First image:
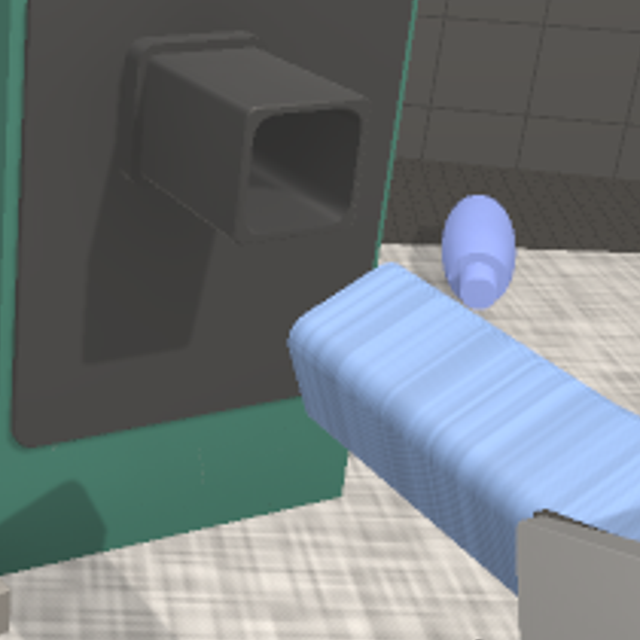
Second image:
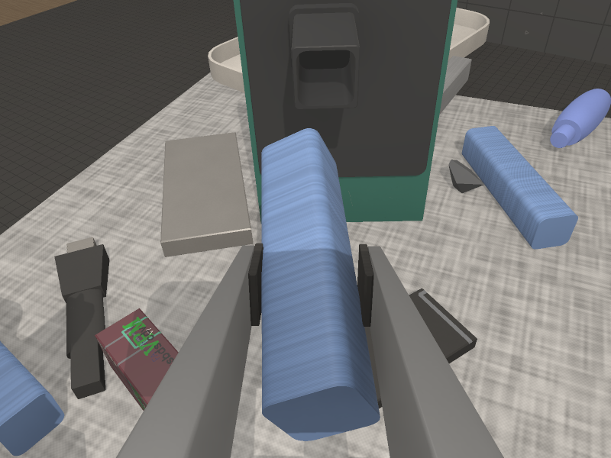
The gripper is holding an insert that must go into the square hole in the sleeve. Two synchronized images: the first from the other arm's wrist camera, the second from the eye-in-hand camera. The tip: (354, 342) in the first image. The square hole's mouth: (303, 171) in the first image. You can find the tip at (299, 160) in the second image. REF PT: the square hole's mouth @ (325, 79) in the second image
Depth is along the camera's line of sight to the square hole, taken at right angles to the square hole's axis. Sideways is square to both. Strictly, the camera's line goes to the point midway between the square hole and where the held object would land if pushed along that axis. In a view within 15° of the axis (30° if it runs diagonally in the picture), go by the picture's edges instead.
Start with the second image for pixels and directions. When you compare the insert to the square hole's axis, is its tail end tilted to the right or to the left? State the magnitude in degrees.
right, 4 degrees
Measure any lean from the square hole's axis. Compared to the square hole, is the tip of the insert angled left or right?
Left.
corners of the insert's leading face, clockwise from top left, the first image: (283, 328), (400, 252), (419, 355), (310, 428)
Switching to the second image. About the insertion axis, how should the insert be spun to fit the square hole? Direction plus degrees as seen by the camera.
CW 24°
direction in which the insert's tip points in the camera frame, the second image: [-0.06, -0.71, 0.71]
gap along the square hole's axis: 29.9 mm
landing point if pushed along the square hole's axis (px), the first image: (244, 261)
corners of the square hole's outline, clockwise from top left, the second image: (295, 51), (356, 49), (354, 104), (298, 106)
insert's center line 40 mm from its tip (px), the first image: (577, 510)
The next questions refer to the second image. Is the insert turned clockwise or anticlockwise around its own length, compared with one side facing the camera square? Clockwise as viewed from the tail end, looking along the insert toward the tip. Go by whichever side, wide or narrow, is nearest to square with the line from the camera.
anticlockwise
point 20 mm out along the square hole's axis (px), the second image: (327, 105)
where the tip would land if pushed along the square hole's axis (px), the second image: (301, 116)
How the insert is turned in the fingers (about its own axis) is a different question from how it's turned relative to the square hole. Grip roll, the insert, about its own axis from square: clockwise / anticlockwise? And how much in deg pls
anticlockwise, 26 degrees
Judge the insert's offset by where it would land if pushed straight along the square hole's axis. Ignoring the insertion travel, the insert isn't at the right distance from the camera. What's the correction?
Bring it closer to the camera.
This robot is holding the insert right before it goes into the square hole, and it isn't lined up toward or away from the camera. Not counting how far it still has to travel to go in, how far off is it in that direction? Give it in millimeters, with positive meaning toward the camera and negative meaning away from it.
-15.2 mm
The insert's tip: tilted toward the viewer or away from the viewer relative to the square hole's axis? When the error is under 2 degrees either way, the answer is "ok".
toward
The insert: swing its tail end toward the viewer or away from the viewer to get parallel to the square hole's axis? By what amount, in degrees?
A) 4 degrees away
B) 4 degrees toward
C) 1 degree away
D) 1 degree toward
B
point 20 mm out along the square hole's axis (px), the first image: (379, 215)
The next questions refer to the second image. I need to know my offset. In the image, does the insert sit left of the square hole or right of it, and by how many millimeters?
Left of it, 9.3 mm
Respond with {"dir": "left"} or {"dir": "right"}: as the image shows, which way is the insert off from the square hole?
{"dir": "left"}
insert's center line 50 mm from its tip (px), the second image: (309, 273)
